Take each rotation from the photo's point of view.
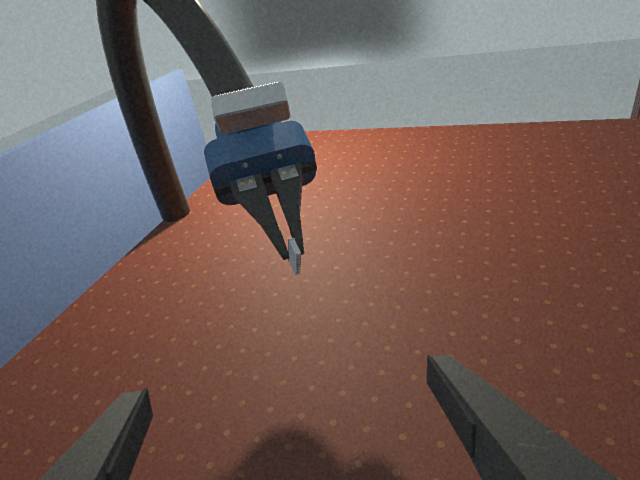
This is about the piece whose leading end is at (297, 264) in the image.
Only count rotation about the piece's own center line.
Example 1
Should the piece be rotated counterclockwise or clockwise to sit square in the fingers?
counterclockwise
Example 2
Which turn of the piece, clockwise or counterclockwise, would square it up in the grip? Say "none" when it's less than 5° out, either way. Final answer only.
counterclockwise
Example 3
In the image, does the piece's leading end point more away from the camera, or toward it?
toward
